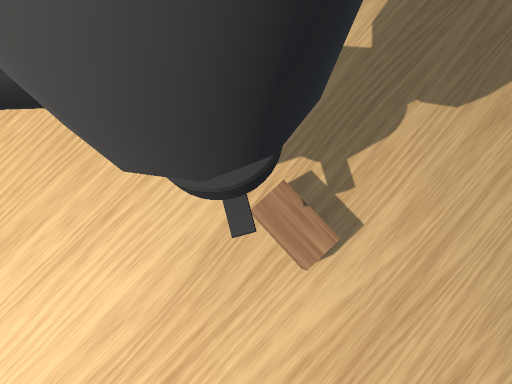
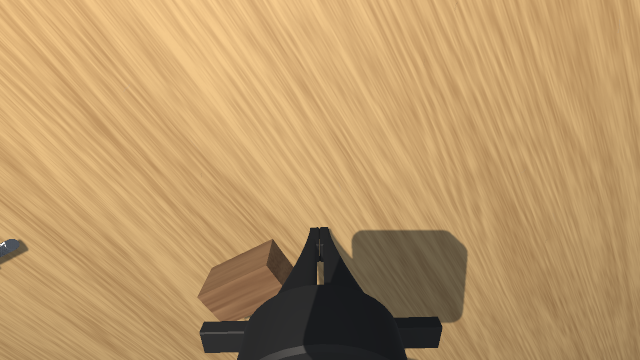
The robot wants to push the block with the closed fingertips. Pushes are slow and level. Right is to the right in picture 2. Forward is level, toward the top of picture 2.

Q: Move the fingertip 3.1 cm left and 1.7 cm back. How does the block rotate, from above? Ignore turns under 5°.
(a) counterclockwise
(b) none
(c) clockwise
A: b
